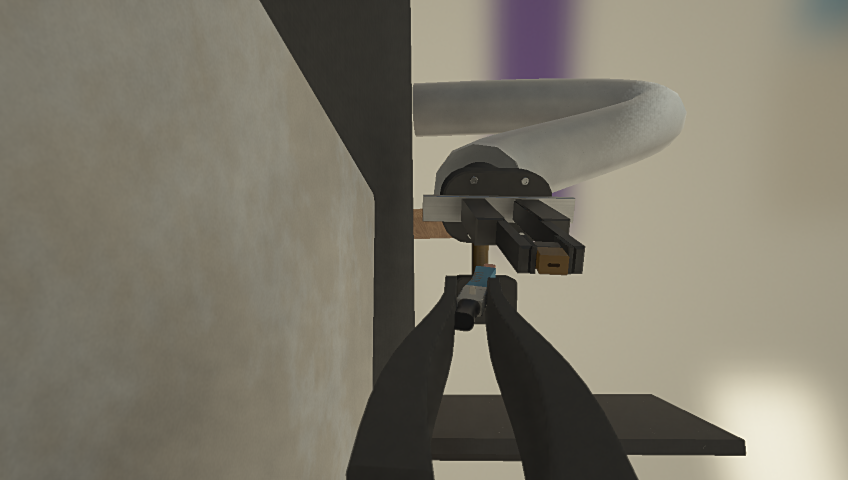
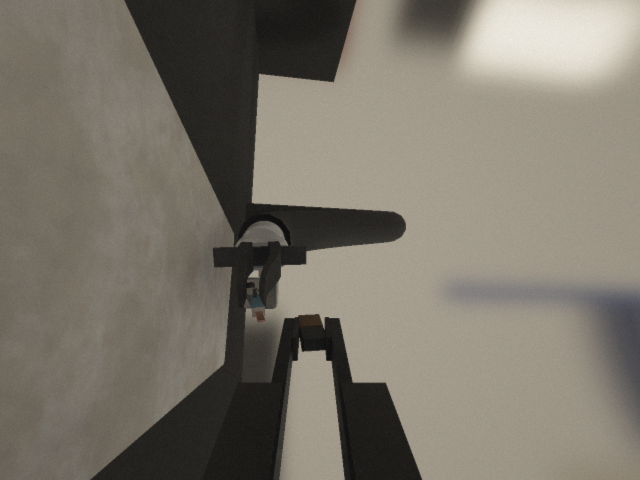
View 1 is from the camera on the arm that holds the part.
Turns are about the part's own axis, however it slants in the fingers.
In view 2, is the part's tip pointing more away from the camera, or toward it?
Toward
